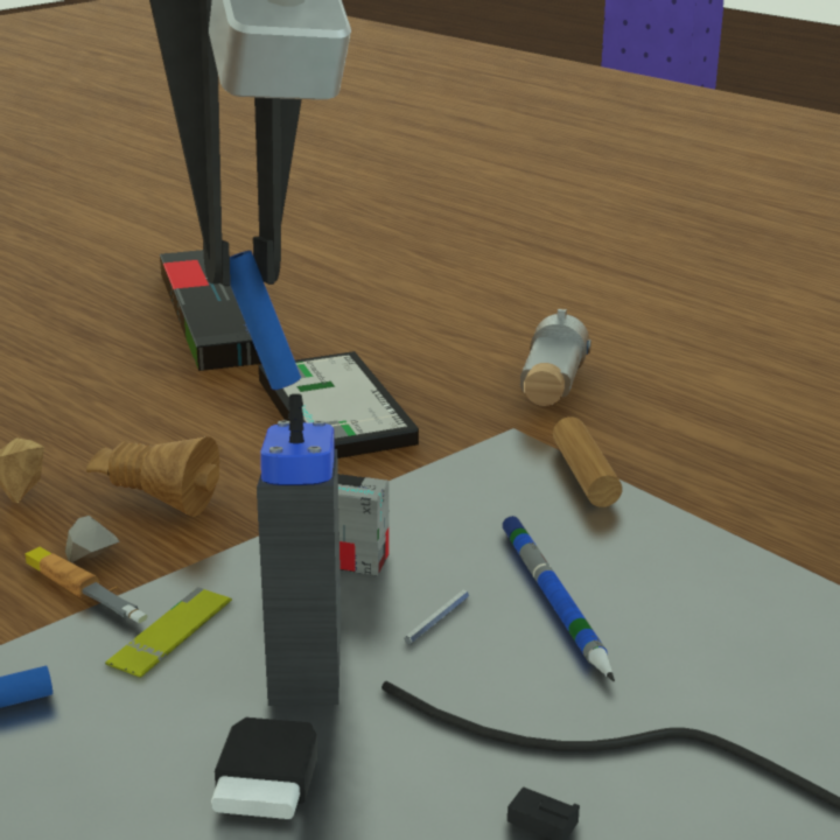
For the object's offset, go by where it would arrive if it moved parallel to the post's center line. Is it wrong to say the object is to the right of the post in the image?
Yes
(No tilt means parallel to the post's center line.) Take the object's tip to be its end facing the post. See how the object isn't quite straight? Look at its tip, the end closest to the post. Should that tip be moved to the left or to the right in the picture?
Left
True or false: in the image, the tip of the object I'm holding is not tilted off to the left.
True
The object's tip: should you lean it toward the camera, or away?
toward
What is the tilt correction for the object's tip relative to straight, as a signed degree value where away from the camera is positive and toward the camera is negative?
-3.8°
